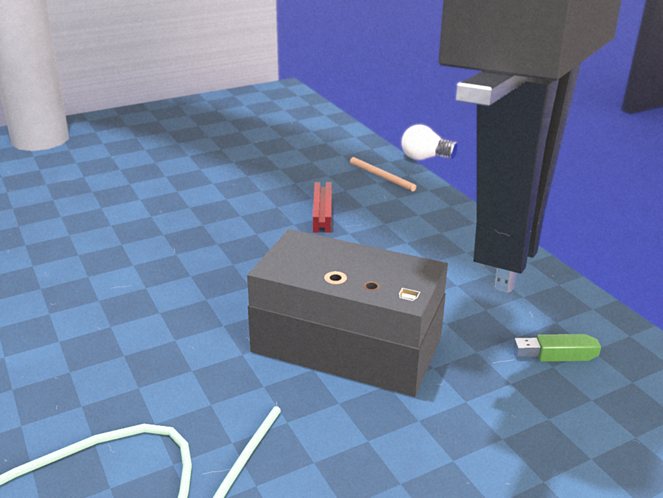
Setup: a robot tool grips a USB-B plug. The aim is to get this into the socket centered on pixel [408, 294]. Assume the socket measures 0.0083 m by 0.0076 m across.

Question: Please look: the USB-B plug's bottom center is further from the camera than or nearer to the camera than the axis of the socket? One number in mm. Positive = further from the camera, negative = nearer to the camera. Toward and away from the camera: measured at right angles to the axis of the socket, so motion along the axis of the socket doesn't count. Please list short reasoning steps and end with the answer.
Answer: Bottom at (503, 288), socket at (408, 294)
Gap along the axis ≈ 14.3 mm
Pushed straight in, it lands at (499, 313)
Its miss has a component of 7.5 px nearer to the camera
Scale that way ≈ 1.23 px/mm
Offset = 7.5 / 1.23 = 6.1 mm
So: -6.1
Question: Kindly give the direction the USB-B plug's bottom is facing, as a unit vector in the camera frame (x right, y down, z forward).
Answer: [-0.02, 0.90, 0.44]
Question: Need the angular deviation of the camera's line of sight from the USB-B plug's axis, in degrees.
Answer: 62°
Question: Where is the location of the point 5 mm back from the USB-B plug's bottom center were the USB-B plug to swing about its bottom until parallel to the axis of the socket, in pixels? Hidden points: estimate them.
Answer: (505, 279)
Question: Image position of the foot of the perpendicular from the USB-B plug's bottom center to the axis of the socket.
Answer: (410, 269)
